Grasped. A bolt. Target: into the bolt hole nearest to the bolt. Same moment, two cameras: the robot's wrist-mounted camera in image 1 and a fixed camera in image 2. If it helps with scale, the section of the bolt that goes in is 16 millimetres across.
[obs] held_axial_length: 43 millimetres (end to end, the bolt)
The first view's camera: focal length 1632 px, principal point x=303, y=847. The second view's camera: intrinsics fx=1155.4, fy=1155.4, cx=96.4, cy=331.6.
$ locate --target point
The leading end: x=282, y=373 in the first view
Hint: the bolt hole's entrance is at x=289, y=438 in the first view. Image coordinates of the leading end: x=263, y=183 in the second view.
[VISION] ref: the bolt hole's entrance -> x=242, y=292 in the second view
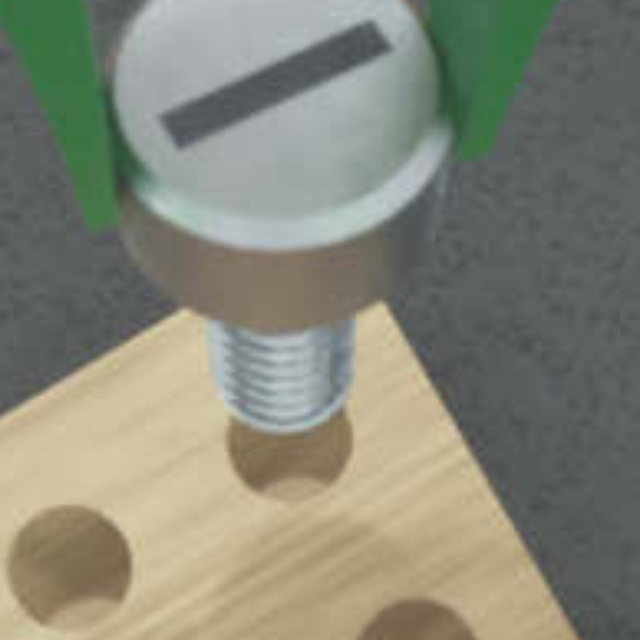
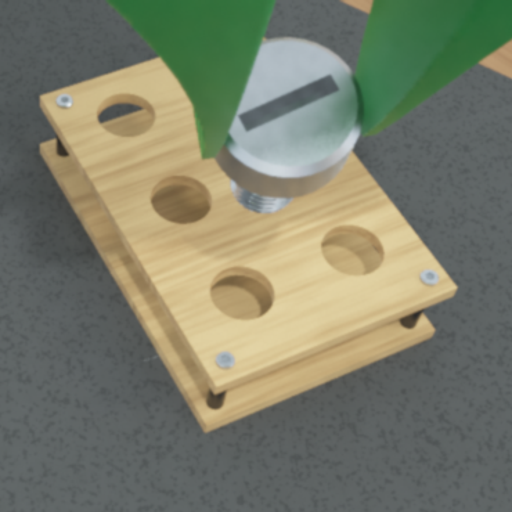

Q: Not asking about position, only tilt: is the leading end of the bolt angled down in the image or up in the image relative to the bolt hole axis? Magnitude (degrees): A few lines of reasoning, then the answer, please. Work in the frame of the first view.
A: Leading end at x=282, y=373
30 mm back along its center line: x=278, y=188
If it were straight, that would be at x=267, y=286
The difference has a component of 103.9 px up in the image
At about 11.04 px/mm, that's 103.9 / 11.04 = 9.4 mm
Its tail end leans asin(9.4 / 30) = 18° that way, so its leading end points down in the image
Final answer: down, 18°

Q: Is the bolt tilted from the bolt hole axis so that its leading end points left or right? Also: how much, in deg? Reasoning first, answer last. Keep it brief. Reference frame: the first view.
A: Leading end at x=282, y=373
30 mm back along its center line: x=278, y=188
If it were straight, that would be at x=267, y=286
The difference has a component of 10.5 px right
At about 10.91 px/mm, that's 10.5 / 10.91 = 1.0 mm
Its tail end leans asin(1.0 / 30) = 2° that way, so its leading end points left
Final answer: left, 2°

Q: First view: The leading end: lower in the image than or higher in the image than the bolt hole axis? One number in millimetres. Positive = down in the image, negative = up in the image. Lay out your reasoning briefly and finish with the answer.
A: Leading end at x=282, y=373, bolt hole at x=289, y=438
Gap along the axis ≈ 41.9 mm
Pushed straight in, it lands at x=297, y=454
Its miss has a component of 15.9 px down in the image
Scale that way ≈ 7.45 px/mm
Offset = 15.9 / 7.45 = 2.1 mm
Final answer: +2.1
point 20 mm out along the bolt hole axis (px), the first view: x=282, y=402
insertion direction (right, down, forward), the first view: [0.03, -0.03, 1.00]
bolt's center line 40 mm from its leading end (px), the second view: x=286, y=109
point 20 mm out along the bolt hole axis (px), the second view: x=253, y=247
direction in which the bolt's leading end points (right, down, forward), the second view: [0.02, 0.25, 0.97]
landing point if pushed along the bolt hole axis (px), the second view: x=238, y=285
